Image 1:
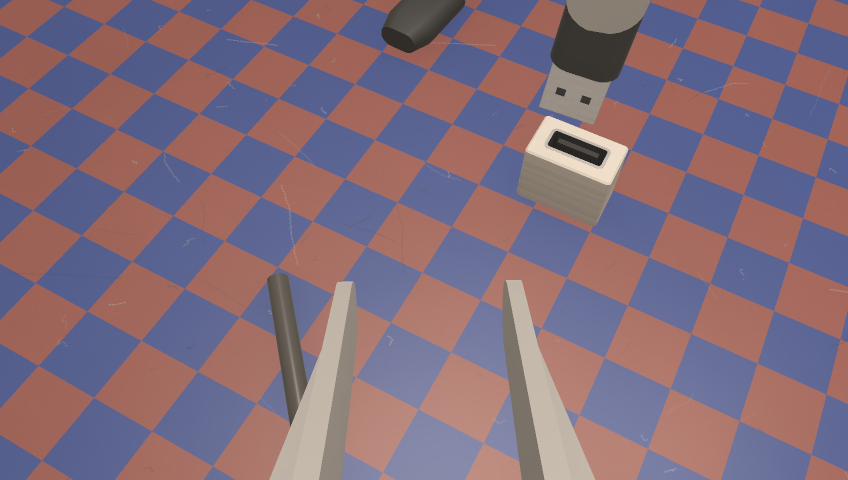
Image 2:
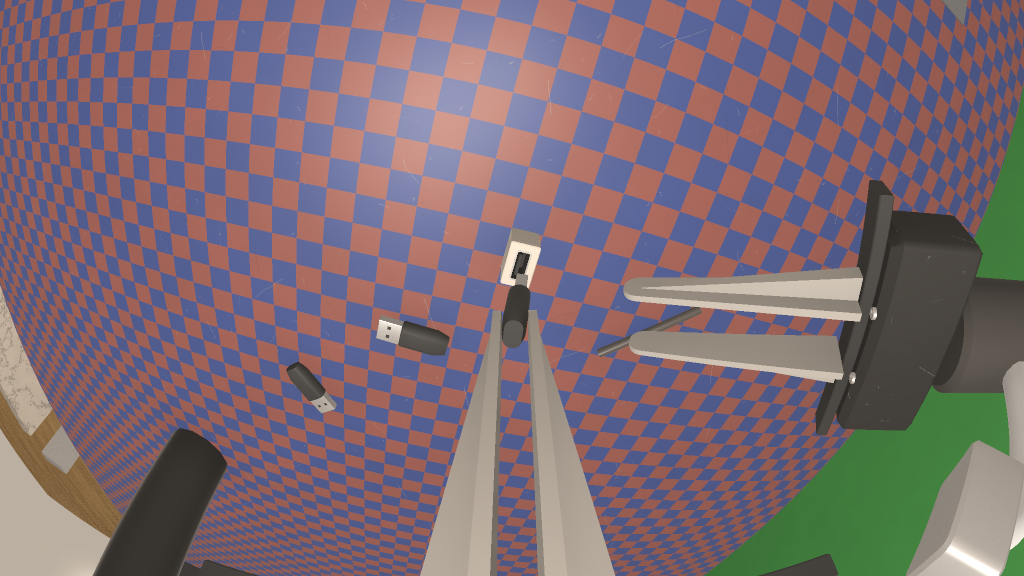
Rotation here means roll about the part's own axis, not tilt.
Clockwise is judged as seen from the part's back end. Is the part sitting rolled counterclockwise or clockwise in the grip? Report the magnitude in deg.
8 degrees clockwise
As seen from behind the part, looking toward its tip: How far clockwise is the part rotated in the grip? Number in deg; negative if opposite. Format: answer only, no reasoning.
+8
